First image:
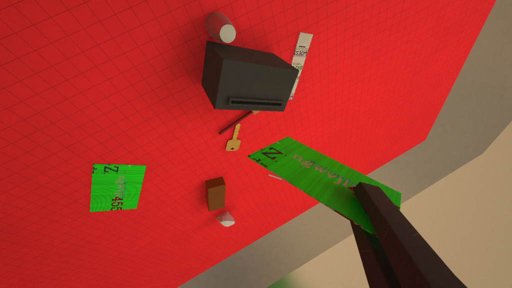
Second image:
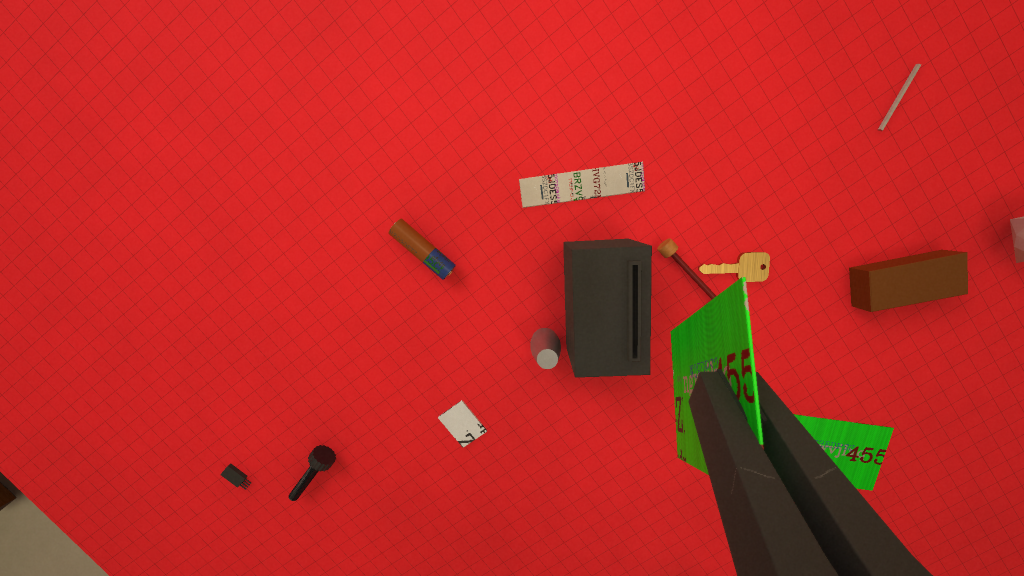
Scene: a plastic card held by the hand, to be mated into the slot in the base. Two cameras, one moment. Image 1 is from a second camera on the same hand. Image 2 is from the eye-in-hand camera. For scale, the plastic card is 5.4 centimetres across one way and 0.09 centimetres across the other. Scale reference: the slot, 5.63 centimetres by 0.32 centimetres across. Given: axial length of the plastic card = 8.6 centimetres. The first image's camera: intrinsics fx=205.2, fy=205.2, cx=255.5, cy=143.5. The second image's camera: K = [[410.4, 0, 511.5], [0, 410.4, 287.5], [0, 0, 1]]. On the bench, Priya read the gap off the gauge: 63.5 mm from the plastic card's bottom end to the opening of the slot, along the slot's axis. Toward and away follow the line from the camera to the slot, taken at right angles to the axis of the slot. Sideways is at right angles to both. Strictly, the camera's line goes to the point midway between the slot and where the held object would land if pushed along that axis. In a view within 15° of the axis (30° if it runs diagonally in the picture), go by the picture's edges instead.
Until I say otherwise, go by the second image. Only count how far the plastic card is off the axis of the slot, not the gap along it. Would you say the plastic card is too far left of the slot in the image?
No

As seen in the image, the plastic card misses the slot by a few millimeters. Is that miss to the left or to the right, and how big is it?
To the right, 2.1 mm

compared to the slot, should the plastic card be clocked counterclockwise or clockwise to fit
counterclockwise

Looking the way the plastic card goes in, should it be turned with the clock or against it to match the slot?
Against it

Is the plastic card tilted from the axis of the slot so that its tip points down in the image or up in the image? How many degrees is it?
26.3 degrees down

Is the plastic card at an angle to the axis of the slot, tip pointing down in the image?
yes

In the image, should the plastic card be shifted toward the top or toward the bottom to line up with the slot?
Toward the top

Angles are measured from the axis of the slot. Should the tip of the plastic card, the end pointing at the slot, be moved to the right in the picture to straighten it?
No

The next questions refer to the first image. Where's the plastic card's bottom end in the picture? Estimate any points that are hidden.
(270, 145)

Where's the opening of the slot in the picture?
(258, 103)

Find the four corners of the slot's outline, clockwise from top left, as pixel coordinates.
(231, 100), (282, 103), (281, 106), (230, 103)

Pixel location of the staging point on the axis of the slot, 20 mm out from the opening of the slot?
(267, 113)

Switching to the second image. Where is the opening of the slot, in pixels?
(635, 312)

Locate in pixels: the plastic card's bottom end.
(674, 392)

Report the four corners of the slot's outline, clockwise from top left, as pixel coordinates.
(632, 265), (638, 264), (637, 358), (632, 358)

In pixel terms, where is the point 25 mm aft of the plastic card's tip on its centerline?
(689, 390)

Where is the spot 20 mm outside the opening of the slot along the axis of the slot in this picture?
(644, 322)

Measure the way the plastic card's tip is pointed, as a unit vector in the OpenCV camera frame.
[0.15, 0.26, 0.95]

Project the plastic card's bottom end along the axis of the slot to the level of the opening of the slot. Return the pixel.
(636, 344)

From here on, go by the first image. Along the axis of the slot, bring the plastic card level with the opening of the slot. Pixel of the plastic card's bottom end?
(239, 103)
